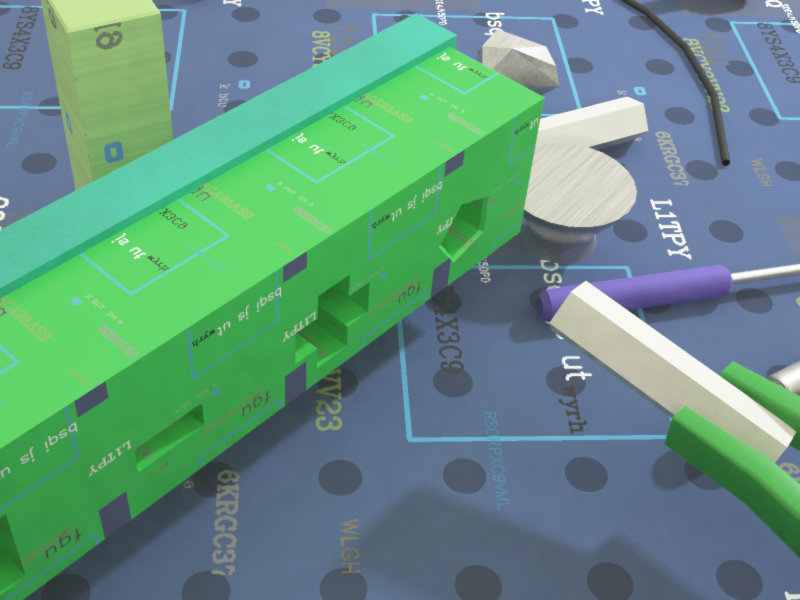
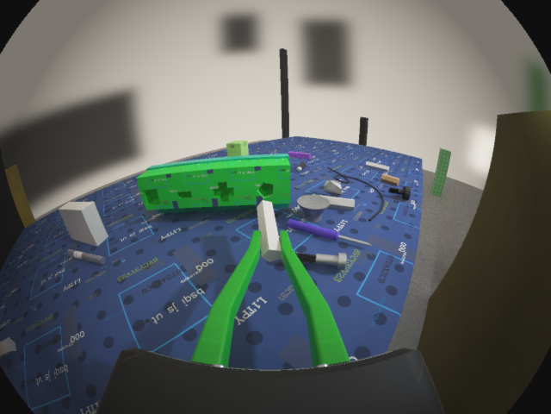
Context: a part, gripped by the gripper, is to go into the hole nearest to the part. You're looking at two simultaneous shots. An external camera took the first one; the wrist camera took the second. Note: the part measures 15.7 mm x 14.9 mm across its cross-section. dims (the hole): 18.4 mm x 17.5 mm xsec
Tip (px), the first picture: (566, 306)
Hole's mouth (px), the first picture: (465, 228)
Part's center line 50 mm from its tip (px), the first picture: (731, 425)
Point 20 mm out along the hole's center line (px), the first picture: (523, 265)
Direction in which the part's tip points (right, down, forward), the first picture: [-0.76, -0.58, 0.28]
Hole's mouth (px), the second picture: (266, 190)
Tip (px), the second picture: (265, 206)
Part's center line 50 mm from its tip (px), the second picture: (270, 243)
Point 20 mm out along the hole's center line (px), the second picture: (266, 197)
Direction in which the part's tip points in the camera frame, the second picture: [-0.11, -0.61, 0.78]
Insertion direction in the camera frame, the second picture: [-0.03, -0.47, 0.88]
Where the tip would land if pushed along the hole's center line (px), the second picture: (265, 192)
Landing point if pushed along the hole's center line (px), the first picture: (460, 238)
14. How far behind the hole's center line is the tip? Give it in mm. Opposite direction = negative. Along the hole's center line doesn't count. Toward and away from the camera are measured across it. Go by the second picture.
3
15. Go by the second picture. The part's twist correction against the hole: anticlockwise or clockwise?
The twist correction is anticlockwise.
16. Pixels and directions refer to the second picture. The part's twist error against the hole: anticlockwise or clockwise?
The twist error is clockwise.
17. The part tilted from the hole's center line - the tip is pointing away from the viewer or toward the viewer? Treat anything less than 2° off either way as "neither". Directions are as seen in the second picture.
Toward
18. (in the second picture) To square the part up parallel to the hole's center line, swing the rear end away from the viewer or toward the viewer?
Toward
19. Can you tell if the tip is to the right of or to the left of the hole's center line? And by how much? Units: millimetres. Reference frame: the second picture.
Left, 1 mm
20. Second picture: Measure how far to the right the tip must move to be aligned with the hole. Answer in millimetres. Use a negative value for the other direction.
1
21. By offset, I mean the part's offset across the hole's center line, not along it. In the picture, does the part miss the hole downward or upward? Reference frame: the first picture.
It misses downward in the picture.
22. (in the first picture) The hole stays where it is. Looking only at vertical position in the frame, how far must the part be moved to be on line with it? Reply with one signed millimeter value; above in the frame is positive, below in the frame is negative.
+3 mm
